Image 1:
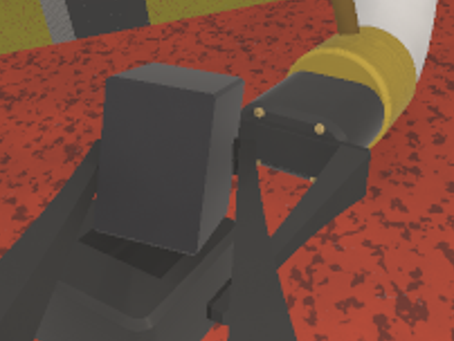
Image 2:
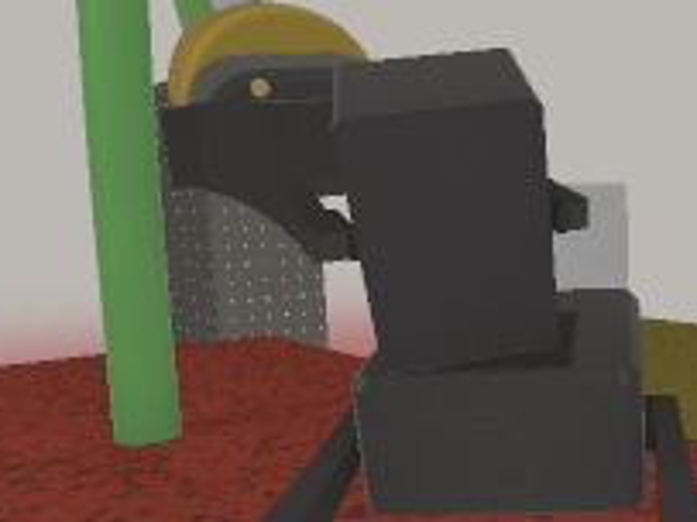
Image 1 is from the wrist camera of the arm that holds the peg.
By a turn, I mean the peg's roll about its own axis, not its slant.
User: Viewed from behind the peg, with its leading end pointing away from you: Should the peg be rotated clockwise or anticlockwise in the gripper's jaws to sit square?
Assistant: anticlockwise
